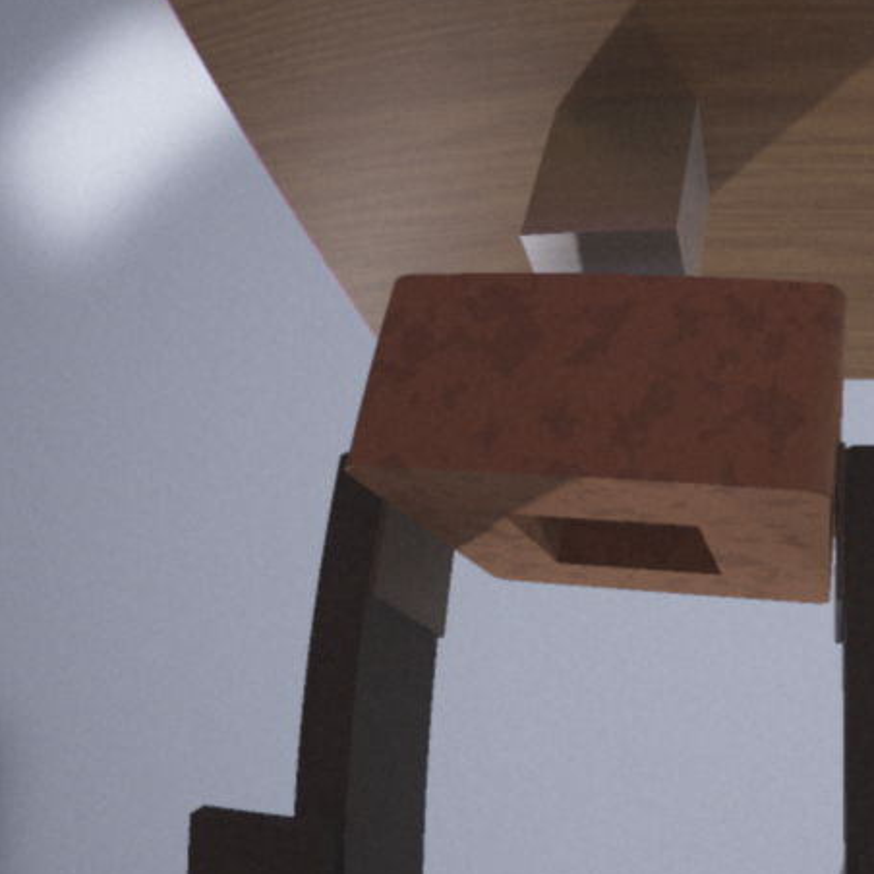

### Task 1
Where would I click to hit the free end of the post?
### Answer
[611, 281]
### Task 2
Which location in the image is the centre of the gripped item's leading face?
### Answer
[645, 376]
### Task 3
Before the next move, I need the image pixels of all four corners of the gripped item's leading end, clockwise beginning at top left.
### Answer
[388, 273], [847, 282], [841, 459], [520, 440]
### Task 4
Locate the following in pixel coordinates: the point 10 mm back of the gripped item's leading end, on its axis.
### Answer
[631, 465]
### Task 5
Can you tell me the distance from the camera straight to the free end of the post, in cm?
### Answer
11.0 cm
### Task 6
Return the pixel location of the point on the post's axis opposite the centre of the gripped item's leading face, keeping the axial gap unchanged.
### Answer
[593, 385]
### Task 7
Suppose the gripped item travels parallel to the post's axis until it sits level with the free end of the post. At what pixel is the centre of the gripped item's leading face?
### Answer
[659, 270]
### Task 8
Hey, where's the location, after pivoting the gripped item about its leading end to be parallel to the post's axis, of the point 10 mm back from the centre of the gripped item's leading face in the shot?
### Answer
[635, 460]
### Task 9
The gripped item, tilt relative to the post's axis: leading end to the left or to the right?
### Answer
right
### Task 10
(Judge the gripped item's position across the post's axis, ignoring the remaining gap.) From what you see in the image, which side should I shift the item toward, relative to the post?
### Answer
The left
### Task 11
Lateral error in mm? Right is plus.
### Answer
5.4 mm
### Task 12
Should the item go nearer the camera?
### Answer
No
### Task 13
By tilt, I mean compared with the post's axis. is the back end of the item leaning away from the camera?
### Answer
yes
